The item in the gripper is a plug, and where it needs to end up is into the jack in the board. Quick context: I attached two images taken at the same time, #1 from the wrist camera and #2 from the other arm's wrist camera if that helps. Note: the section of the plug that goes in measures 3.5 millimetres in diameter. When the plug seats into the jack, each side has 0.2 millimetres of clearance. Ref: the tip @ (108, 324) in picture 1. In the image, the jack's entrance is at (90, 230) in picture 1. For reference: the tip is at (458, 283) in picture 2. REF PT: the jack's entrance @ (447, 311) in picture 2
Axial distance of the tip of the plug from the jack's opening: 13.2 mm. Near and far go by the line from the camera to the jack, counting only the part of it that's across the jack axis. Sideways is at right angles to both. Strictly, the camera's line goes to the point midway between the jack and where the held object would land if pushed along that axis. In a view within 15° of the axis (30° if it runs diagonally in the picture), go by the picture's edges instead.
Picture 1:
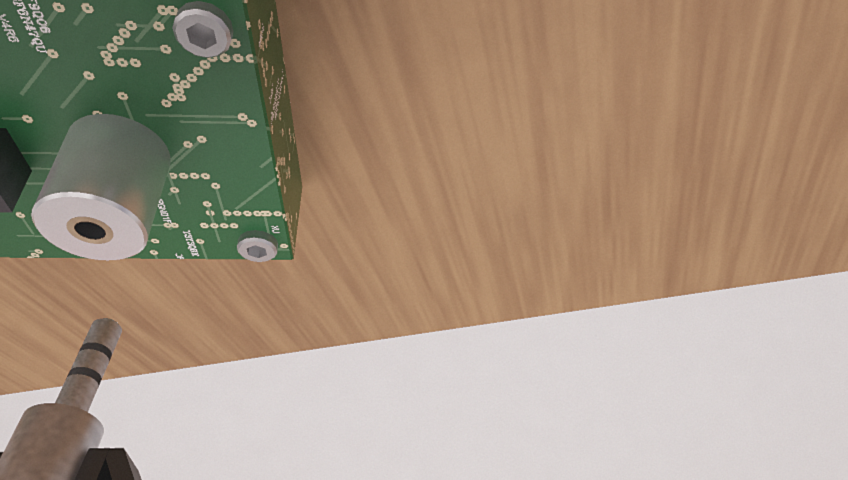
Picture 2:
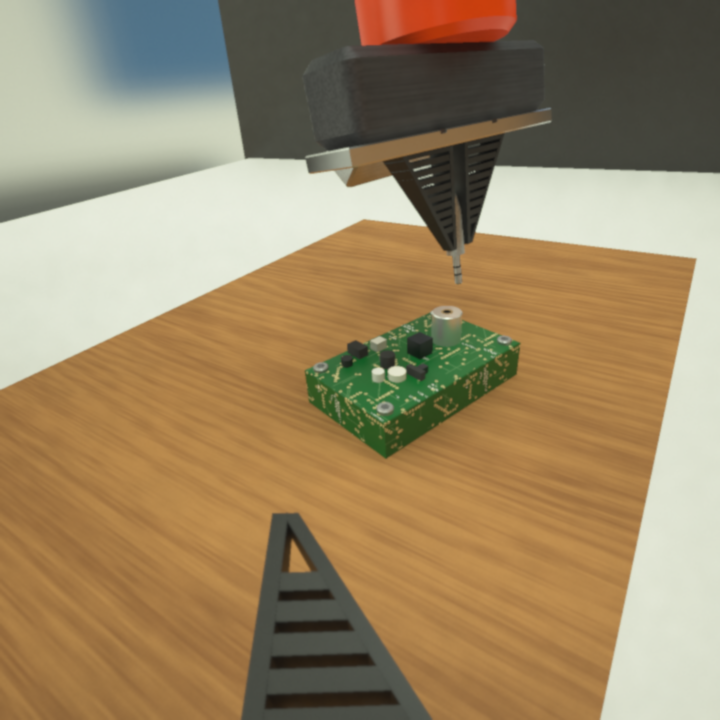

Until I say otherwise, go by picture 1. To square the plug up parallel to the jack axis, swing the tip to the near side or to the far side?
Near side
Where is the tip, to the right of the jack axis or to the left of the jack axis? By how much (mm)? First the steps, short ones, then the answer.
Tip at (108, 324), jack at (90, 230)
Gap along the axis ≈ 13.2 mm
Pushed straight in, it lands at (135, 239)
Its miss has a component of 45.7 px right
Scale that way ≈ 8.19 px/mm
Offset = 45.7 / 8.19 = 5.6 mm
So: Right, 5.6 mm
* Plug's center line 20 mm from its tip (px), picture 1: (40, 477)
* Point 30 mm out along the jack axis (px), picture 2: (449, 250)
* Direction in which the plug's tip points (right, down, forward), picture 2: [0.18, 0.90, 0.40]
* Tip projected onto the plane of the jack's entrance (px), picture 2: (457, 309)
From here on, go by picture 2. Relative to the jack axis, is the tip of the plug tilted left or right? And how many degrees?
Right, 8°
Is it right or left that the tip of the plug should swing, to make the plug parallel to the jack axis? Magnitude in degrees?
Left, 8°
